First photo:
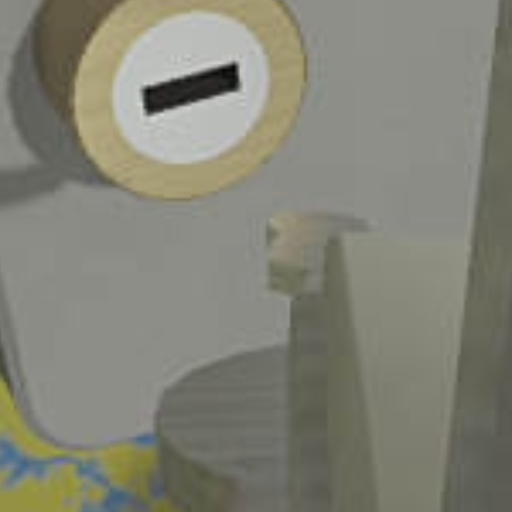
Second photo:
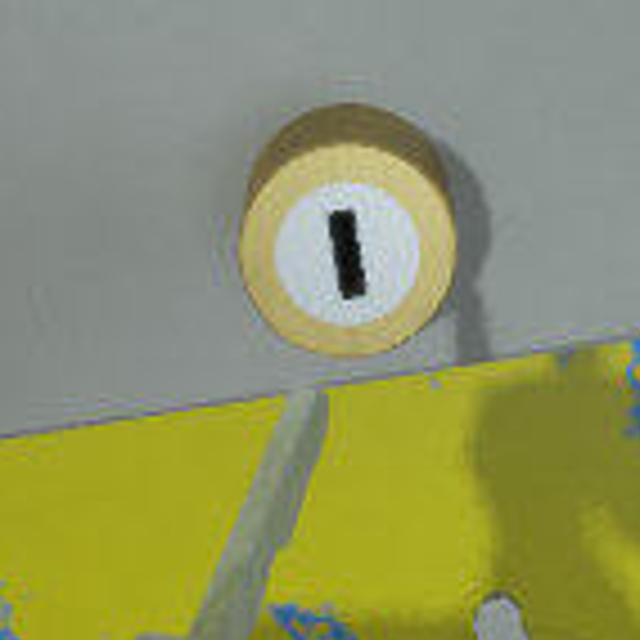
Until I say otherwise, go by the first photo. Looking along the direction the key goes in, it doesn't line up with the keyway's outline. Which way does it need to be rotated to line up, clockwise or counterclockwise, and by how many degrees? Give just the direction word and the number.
counterclockwise 10
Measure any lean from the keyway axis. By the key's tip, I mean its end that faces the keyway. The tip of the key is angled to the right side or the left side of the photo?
It is angled to the right side.
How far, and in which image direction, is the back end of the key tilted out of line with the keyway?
13° to the left
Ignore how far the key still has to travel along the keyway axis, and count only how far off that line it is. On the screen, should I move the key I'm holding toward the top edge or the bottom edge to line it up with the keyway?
bottom
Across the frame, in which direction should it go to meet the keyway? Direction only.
right
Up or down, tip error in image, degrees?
Down 14°
